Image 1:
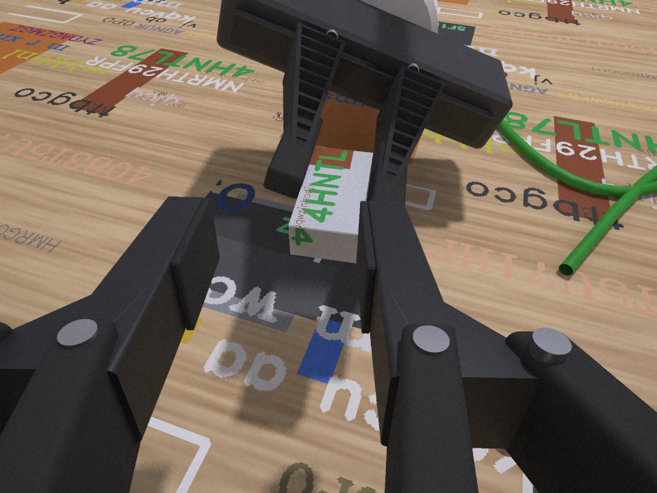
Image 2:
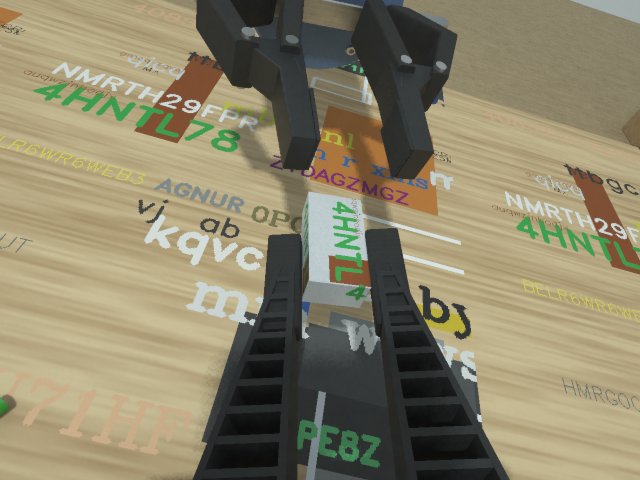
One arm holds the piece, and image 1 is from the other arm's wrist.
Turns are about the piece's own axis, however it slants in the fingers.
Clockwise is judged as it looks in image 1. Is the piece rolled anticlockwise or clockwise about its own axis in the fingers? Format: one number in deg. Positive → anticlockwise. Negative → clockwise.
+17.1
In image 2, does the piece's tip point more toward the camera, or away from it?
Away
